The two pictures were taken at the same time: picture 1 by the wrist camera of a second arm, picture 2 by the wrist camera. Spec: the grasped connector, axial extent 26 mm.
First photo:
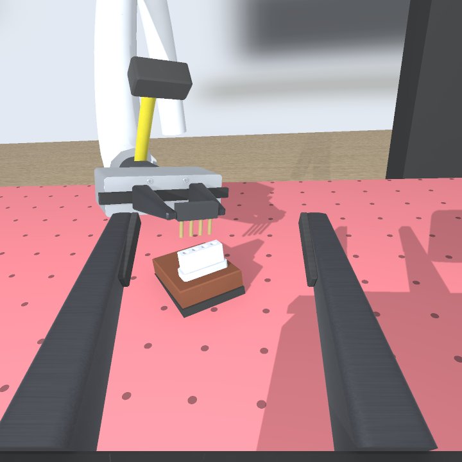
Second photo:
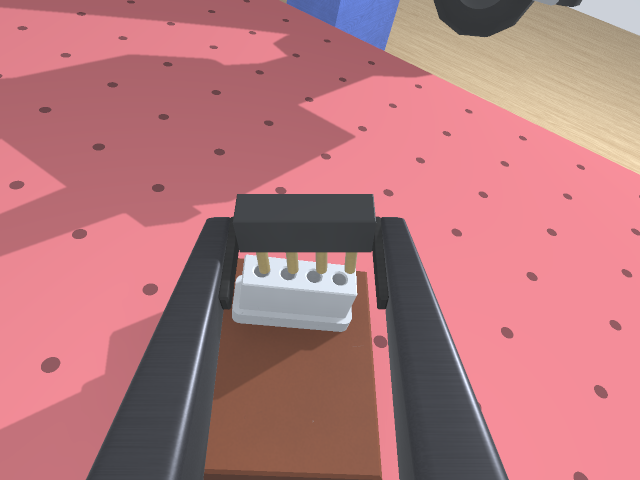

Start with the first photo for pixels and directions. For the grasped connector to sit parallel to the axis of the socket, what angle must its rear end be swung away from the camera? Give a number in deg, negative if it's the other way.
-4

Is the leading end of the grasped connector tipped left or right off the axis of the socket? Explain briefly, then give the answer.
Leading end at (195, 235)
20 mm back along its center line: (196, 211)
If it were straight, that would be at (191, 211)
The difference has a component of 4.6 px right
At about 1.3 px/mm, that's 4.6 / 1.3 = 3.5 mm
Its rear end leans asin(3.5 / 20) = 10° that way, so its leading end points left
So: left

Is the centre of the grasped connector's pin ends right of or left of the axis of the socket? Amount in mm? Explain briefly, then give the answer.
Leading end at (195, 235), socket at (199, 247)
Gap along the axis ≈ 9.4 mm
Pushed straight in, it lands at (197, 246)
Its miss has a component of 2.3 px left
Scale that way ≈ 1.26 px/mm
Offset = 2.3 / 1.26 = 1.8 mm
So: left, 1.8 mm

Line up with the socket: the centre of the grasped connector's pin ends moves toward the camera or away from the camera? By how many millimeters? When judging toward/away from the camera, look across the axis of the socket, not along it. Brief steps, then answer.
The first photo: leading end at (195, 235), socket at (199, 247)
The second photo: leading end at (307, 269), socket at (301, 274)
Let g be the gap along the axis, d the offset away from the first photo's camera, and s the offset to the right in the first photo
s ≈ -1.8 mm
In the first photo it looks 10.1 mm out along the axis: 0.91 g + 0.42 d = 10.1
In the second photo it looks 1.9 mm out along the axis: 0.56 g - 0.82 d + 0.11 s = 1.9
Solving: g = 9.3 mm, d = 3.8 mm
So: toward, 3.8 mm
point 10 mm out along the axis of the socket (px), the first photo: (198, 236)
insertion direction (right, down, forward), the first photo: [0.11, 0.92, 0.39]
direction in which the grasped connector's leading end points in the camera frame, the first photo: [-0.06, 0.95, 0.31]
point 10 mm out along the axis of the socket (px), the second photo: (306, 255)
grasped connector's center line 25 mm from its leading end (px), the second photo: (304, 210)
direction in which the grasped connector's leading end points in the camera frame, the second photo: [0.00, 0.61, 0.79]
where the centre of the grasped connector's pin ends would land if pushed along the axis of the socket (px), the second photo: (302, 286)

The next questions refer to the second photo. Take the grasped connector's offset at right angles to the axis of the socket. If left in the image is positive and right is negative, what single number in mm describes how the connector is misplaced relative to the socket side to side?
-1.3 mm

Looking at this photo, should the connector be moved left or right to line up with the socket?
It should be moved left.
